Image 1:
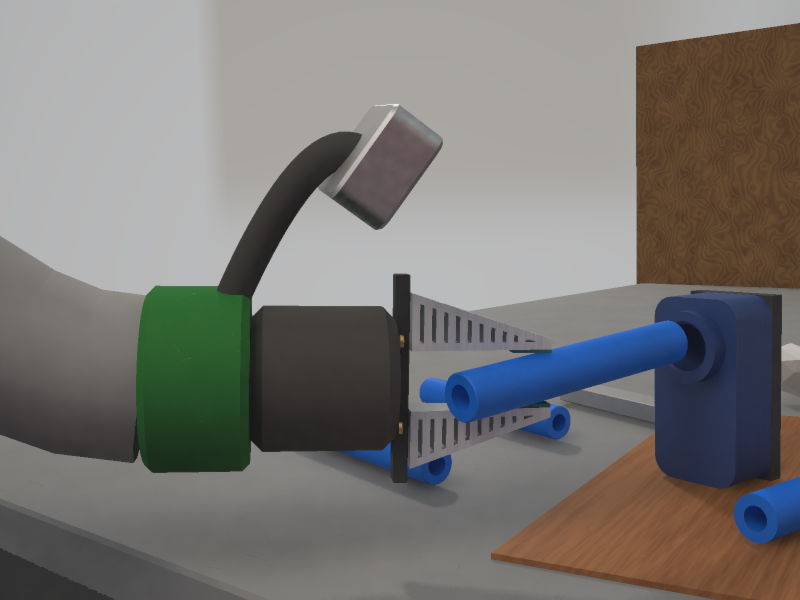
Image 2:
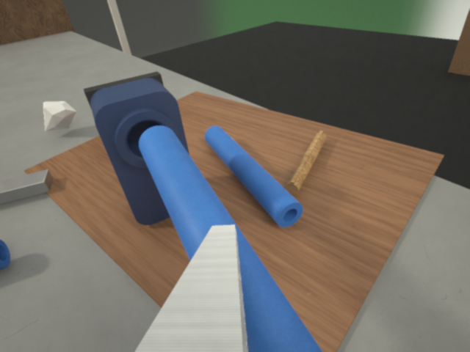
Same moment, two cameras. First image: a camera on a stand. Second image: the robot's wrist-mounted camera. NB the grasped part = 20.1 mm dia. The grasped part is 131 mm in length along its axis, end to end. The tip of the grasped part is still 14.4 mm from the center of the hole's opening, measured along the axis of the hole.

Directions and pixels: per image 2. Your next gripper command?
Swing the grasped part's rear end 4 degrees nearer to the camera, pivoting on its tip. Move the grasped part 3.8 mm to the left and 4.1 mm further from the camera. Then push it straight in.

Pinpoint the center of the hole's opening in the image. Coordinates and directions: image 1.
(683, 347)

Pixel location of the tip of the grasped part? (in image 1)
(669, 341)

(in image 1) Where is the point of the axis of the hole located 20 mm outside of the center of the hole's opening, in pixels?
(657, 352)

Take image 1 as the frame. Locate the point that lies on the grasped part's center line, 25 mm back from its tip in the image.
(635, 350)

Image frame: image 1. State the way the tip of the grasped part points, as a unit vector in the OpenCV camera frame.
[0.79, -0.14, 0.59]

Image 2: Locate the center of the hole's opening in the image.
(148, 141)

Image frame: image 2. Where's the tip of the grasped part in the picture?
(158, 142)

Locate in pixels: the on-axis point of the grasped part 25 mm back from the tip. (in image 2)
(172, 168)

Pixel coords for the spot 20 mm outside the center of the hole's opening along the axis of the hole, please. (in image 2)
(157, 156)

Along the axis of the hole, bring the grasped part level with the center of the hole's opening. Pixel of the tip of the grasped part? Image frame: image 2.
(151, 132)

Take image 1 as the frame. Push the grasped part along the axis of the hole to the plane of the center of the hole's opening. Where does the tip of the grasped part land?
(688, 338)

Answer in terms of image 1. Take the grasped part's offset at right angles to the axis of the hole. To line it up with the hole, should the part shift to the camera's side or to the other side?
the other side

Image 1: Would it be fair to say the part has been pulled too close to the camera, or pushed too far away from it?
pulled

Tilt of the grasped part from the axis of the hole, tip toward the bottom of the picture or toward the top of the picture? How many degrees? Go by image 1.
Up, 4 degrees

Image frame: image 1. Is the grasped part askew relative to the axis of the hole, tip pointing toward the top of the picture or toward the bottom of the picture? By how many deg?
Up, 4 degrees
